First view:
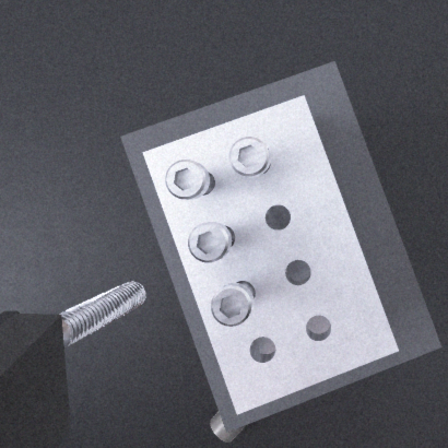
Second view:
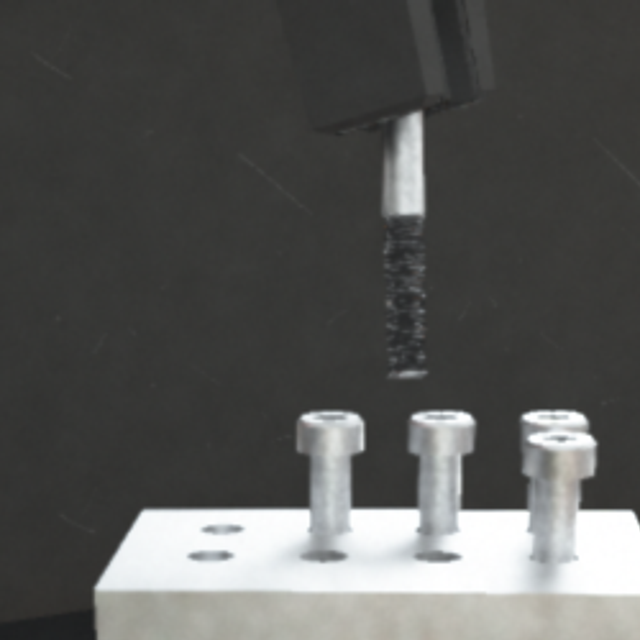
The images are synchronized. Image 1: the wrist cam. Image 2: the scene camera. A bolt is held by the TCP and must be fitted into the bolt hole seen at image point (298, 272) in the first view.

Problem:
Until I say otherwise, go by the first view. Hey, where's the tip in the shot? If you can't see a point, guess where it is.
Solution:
(134,294)
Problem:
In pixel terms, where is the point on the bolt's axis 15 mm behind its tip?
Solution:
(86,318)
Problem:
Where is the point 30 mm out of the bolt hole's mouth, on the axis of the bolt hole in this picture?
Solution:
(290,293)
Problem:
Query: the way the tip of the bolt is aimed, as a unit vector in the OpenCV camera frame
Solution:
[0.16, -0.08, 0.98]
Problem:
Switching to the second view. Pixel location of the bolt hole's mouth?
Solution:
(324,556)
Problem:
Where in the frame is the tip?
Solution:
(407,376)
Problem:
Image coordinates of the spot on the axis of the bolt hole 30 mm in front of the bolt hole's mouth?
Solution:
(323,325)
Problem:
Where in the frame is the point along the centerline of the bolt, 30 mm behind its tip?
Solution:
(402,160)
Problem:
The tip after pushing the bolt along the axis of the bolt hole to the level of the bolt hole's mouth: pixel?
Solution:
(404,501)
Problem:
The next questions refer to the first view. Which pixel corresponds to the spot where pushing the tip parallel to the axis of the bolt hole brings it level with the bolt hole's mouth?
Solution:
(162,280)
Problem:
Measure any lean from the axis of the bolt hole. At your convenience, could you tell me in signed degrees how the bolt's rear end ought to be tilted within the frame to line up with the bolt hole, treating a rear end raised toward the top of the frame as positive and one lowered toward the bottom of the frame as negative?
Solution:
+7°
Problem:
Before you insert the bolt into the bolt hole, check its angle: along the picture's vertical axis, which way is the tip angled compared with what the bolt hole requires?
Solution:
Up
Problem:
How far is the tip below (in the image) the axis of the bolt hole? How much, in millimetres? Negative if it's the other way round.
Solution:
1.9
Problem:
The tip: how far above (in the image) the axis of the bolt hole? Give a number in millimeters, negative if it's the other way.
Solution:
-1.9
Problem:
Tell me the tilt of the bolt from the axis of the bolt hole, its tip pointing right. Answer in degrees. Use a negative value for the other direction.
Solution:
12
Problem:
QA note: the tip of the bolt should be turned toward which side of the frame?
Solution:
Left
